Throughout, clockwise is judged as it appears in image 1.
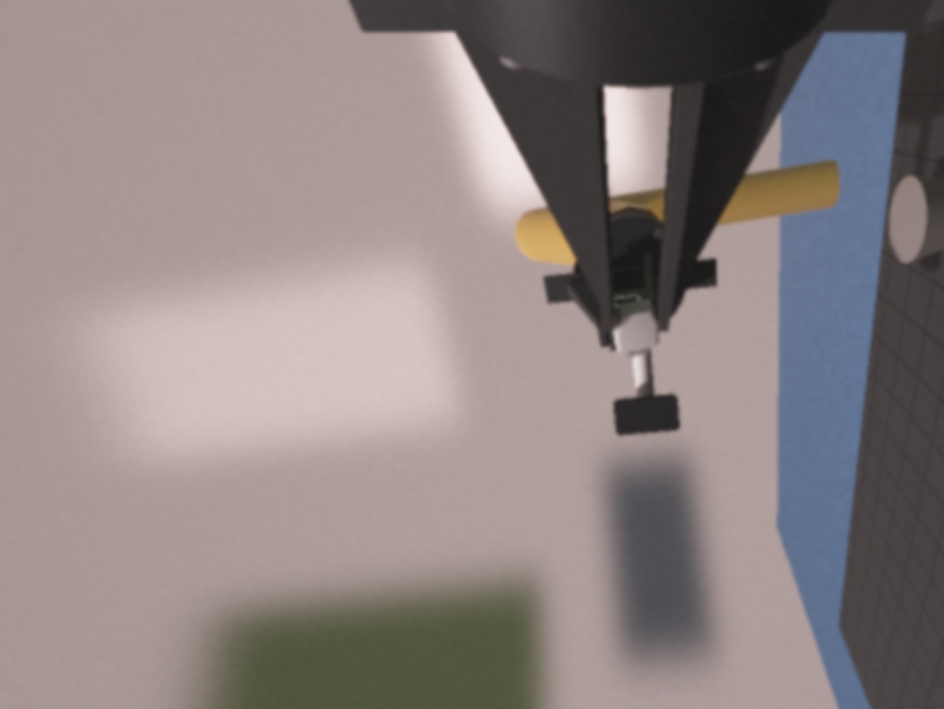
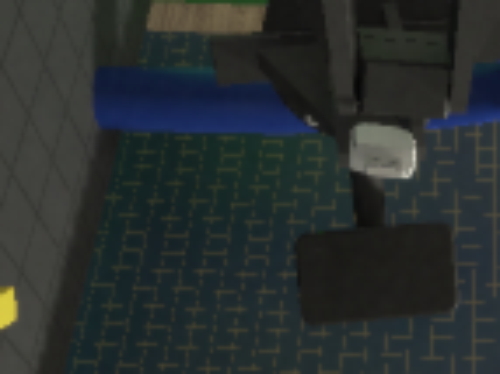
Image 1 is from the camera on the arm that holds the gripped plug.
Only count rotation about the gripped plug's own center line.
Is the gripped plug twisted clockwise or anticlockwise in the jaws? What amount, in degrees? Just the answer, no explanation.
anticlockwise, 12°

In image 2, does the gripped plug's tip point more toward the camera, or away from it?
toward
